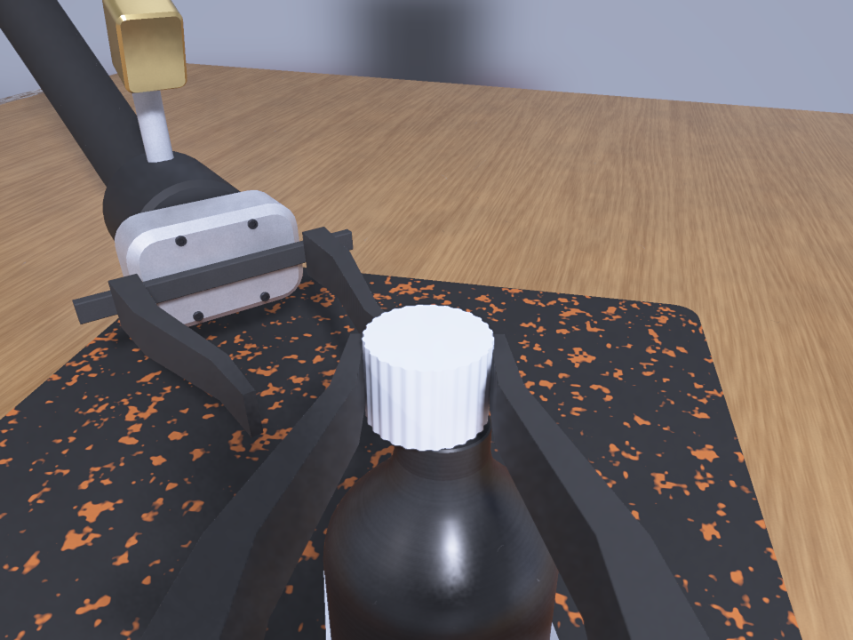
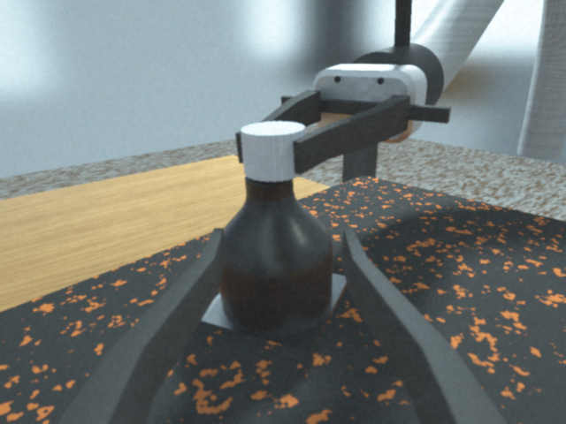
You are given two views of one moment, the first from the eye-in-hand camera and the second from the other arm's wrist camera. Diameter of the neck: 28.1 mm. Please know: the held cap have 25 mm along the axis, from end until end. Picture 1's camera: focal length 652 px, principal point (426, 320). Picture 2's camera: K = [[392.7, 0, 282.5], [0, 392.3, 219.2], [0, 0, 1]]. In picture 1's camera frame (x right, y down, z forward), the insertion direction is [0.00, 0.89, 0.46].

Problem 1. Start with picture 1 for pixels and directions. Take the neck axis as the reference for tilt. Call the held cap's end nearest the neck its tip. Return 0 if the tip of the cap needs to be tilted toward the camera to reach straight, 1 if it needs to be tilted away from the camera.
0

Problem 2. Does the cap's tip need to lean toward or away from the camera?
It needs to lean toward the camera.

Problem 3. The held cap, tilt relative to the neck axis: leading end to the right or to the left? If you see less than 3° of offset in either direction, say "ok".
ok
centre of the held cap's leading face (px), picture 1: (427, 410)
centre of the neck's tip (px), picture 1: (442, 419)
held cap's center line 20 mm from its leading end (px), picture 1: (428, 349)
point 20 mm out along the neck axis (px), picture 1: (443, 359)
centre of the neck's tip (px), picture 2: (268, 175)
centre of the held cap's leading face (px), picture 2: (274, 171)
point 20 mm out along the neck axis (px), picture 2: (266, 141)
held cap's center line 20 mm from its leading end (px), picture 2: (273, 136)
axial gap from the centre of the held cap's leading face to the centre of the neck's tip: 3.4 mm
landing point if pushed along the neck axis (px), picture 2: (275, 176)
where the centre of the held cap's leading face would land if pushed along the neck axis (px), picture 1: (427, 420)

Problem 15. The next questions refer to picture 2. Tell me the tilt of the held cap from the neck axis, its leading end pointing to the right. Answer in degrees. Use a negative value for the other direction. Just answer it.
-1

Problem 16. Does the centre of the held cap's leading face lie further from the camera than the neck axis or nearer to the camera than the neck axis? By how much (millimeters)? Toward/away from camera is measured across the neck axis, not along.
nearer, 2.6 mm
